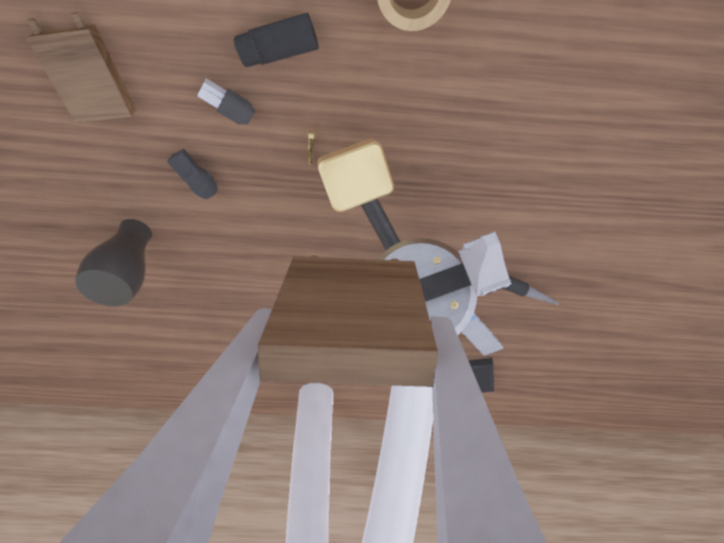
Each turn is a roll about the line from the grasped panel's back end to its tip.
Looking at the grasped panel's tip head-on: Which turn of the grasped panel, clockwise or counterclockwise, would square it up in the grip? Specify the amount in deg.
clockwise, 2°
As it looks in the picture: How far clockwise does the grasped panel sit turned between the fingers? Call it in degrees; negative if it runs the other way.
2
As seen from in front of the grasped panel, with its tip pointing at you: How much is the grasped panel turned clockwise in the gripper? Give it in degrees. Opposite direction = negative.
-2
